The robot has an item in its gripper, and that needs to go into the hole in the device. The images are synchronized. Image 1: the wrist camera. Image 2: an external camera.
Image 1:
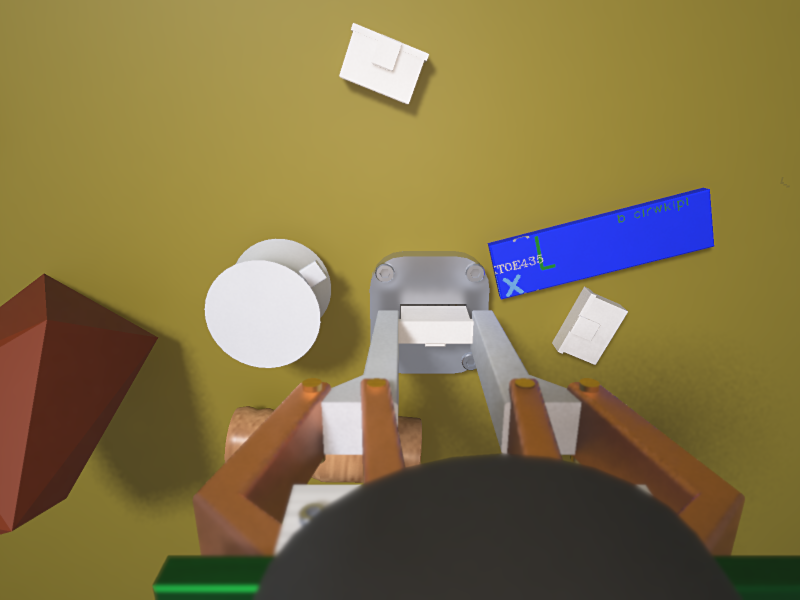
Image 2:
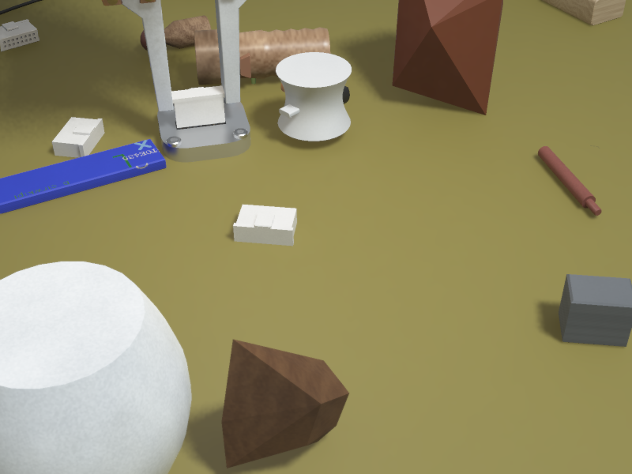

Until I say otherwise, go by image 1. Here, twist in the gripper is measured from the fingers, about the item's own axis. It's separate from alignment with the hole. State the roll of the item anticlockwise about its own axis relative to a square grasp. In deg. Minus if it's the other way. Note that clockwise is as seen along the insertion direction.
0
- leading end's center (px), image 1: [433, 315]
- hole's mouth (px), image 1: [432, 314]
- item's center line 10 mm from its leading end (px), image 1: [434, 325]
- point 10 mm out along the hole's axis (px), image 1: [434, 325]
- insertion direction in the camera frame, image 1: [0.00, -0.33, 0.94]
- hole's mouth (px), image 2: [200, 122]
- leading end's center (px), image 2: [200, 121]
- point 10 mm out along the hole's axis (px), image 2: [198, 104]
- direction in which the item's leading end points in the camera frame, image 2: [0.01, 0.79, 0.61]
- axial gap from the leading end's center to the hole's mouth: 0.4 mm
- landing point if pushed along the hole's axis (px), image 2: [200, 122]
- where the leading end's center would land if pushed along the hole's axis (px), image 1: [432, 314]
